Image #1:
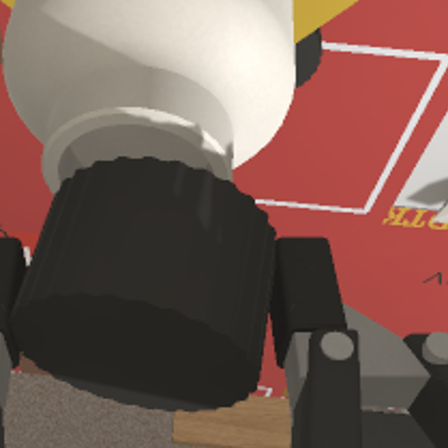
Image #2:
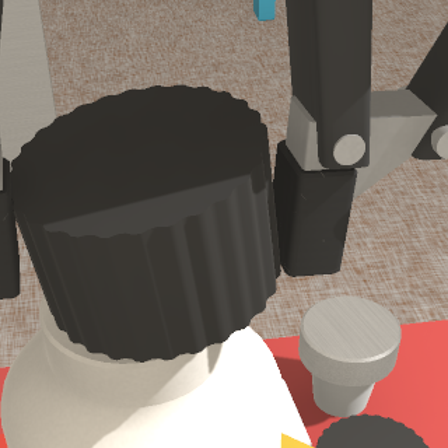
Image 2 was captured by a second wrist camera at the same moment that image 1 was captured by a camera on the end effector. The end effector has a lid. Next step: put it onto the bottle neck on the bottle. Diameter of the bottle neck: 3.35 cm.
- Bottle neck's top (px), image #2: (131, 299)
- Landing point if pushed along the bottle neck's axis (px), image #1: (166, 198)
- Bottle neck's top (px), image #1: (136, 180)
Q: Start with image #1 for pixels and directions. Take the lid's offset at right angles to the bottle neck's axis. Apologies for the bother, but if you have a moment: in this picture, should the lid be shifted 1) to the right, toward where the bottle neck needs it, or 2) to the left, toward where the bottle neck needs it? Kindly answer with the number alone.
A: 2
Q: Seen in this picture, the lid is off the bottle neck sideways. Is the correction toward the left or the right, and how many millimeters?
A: Toward the left, 5.6 mm
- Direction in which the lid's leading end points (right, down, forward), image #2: [0.21, 0.70, 0.68]
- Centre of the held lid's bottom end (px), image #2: (162, 275)
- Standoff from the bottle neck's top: 8.0 mm
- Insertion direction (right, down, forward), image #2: [0.09, 0.73, 0.67]
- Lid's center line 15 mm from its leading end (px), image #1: (144, 308)
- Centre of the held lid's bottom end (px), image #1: (162, 234)
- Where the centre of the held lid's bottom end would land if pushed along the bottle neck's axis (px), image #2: (164, 311)
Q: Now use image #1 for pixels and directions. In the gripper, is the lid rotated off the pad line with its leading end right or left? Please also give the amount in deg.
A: 12° right
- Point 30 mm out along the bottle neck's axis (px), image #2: (116, 152)
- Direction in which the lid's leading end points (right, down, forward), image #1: [0.21, -0.83, 0.52]
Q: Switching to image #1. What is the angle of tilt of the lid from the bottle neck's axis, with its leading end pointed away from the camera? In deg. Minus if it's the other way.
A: -1
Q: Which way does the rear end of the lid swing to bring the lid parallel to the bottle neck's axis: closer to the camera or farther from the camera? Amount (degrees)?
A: 1° closer
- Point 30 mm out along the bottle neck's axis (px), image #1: (117, 333)
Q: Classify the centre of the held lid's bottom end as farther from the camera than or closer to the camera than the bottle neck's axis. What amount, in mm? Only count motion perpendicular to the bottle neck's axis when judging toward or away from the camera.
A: 4.0 mm farther
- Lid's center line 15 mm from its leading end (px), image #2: (145, 203)
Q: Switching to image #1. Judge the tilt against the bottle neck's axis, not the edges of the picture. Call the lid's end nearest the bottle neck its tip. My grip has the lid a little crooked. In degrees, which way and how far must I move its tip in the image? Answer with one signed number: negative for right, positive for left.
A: 7°
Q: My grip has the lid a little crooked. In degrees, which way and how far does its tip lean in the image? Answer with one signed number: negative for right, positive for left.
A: -7°
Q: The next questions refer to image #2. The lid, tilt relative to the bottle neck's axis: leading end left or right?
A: Right
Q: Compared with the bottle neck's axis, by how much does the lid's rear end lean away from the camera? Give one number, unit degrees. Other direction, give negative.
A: -1
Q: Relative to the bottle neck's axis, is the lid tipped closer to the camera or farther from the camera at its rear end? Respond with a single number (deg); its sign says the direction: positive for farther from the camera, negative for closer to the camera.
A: -1
